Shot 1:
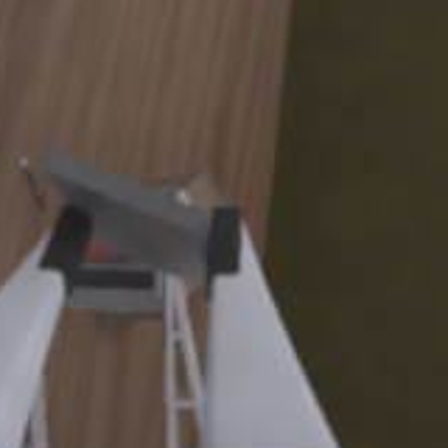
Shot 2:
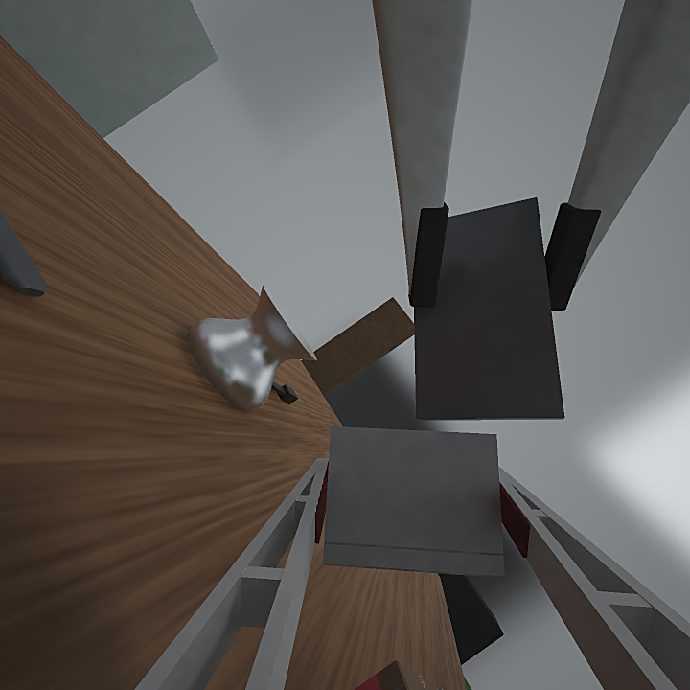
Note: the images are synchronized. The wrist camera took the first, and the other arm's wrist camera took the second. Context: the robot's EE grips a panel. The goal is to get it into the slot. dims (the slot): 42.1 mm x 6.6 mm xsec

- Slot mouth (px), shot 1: [91, 278]
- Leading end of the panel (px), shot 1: [159, 260]
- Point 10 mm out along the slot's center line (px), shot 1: [84, 271]
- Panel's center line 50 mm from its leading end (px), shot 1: [134, 215]
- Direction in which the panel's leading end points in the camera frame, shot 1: [0.02, 0.46, 0.89]
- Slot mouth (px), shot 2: [410, 430]
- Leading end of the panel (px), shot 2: [485, 419]
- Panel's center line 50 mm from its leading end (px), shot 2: [475, 269]
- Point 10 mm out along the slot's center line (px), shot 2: [410, 396]
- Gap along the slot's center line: 5 mm
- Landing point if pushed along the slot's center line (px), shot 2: [486, 435]
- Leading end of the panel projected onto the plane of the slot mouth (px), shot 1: [160, 263]

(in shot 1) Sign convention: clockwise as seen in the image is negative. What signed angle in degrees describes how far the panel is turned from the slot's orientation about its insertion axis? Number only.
-22

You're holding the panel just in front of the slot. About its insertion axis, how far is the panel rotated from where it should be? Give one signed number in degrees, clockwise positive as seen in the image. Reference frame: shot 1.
+22°

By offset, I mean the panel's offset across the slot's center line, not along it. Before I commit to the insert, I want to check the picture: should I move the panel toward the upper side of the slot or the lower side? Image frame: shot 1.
Move it toward the lower side in the picture.

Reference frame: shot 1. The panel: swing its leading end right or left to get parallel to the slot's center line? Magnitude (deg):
Left, 1 deg

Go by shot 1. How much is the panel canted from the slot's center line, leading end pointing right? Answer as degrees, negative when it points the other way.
1

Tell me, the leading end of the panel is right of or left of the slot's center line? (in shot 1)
Right

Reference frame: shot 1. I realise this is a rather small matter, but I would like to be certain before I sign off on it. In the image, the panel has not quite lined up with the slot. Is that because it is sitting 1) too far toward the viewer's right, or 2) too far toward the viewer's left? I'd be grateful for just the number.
1

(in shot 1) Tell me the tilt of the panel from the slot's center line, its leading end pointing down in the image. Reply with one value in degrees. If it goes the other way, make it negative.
1

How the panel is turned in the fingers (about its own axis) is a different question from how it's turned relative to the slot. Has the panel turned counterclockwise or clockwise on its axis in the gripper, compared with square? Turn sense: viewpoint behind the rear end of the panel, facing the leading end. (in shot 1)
Clockwise
